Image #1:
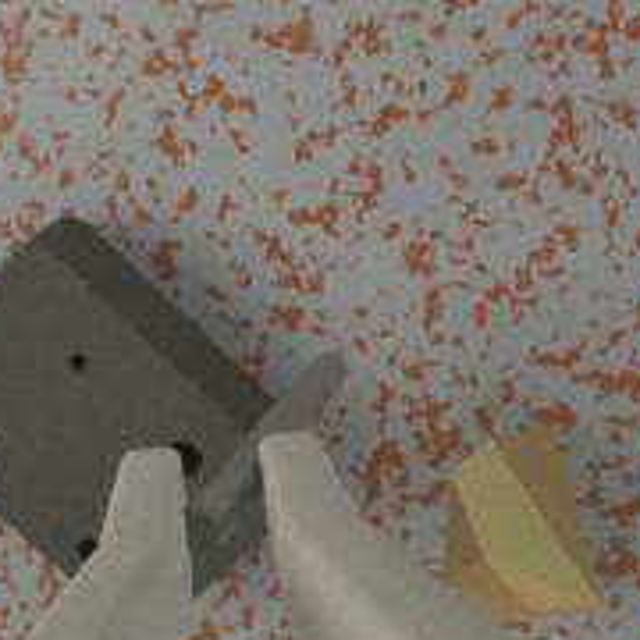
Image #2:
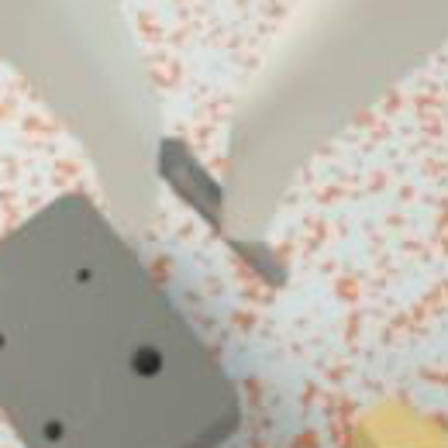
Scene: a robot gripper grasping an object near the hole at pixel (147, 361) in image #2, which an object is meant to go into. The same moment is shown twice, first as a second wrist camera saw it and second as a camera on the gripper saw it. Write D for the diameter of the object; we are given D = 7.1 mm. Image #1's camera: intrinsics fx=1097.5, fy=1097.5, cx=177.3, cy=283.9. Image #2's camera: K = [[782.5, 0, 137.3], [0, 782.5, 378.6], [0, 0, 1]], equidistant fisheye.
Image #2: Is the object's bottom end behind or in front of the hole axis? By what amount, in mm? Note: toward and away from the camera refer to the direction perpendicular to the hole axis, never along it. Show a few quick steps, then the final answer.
Image #2: leading end at (275, 275), hole at (147, 361)
Image #1: leading end at (329, 370), hole at (183, 461)
Let g be the gap along the axis, d the offset away from image #2's camera, and s the offset to the right in image #2
s ≈ 36.8 mm
In image #2 it looks -0.9 mm out along the axis: 0.29 g + 0.91 d - 0.3 s = -0.9
In image #1 it looks -24.8 mm out along the axis: 0.43 g - 0.65 d - 0.63 s = -24.8
Solving: g = 8.8 mm, d = 8.3 mm
Final answer: behind, 8.3 mm

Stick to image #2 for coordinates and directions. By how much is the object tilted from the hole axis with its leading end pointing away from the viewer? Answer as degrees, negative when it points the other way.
-5

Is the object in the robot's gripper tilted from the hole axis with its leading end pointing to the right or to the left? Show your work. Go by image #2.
Leading end at (275, 275)
50 mm back along its center line: (198, 188)
If it were straight, that would be at (271, 181)
The difference has a component of 69.8 px to the left
At about 5.36 px/mm, that's 69.8 / 5.36 = 13.0 mm
Its back end leans asin(13.0 / 50) = 15° that way, so its leading end points to the right
Final answer: right
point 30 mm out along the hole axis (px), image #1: (160, 529)
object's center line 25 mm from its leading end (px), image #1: (287, 422)
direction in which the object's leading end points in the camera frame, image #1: [0.40, -0.28, 0.87]
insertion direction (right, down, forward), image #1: [0.14, -0.25, 0.96]
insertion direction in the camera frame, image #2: [0.18, 0.22, 0.96]
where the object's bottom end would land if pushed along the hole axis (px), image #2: (276, 287)
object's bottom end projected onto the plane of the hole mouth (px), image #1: (329, 354)

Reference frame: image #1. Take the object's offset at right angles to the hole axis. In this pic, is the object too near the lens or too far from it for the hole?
Too near

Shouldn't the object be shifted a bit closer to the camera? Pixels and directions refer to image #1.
No
